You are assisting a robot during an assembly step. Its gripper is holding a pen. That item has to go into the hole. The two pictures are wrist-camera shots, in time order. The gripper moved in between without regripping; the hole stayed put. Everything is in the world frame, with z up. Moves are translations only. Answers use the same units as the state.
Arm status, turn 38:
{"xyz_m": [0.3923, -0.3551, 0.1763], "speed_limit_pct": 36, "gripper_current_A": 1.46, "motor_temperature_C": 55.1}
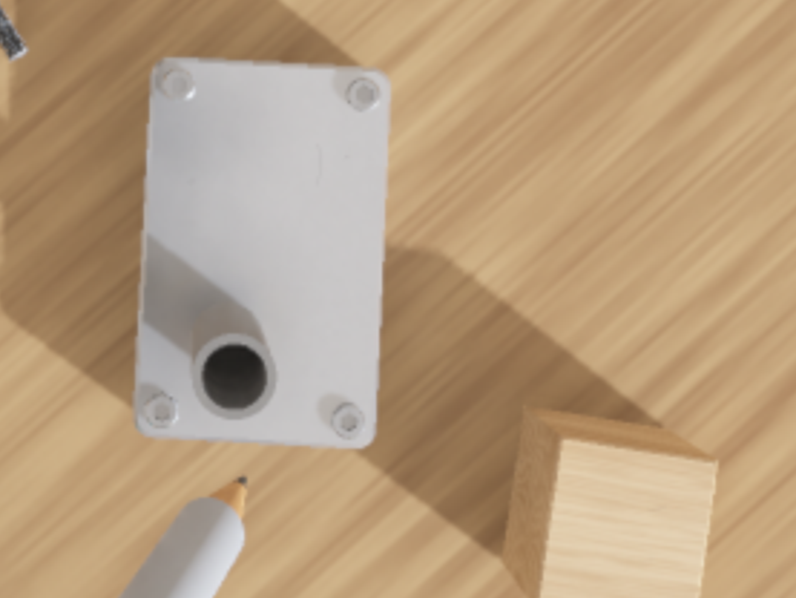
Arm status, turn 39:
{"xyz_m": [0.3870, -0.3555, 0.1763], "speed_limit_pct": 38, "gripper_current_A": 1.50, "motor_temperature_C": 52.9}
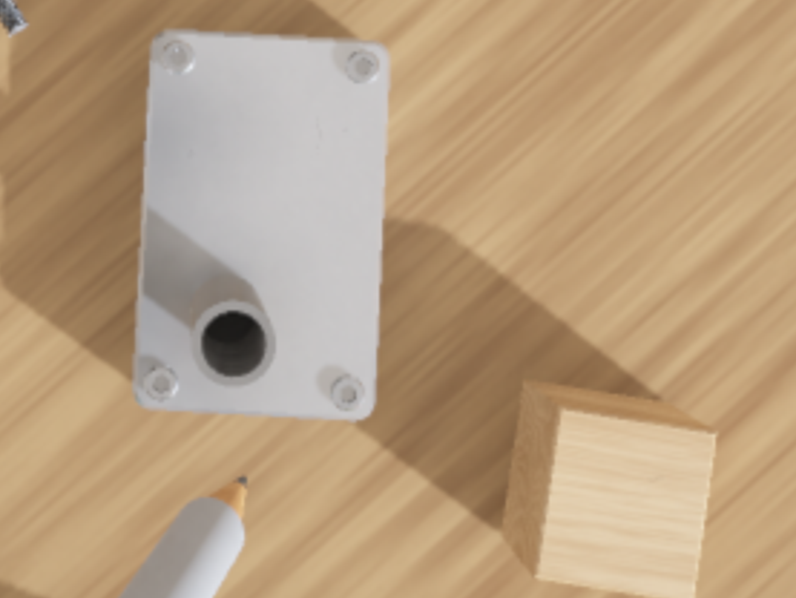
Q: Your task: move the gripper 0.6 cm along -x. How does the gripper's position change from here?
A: [-0.0060, 0.0000, 0.0000]
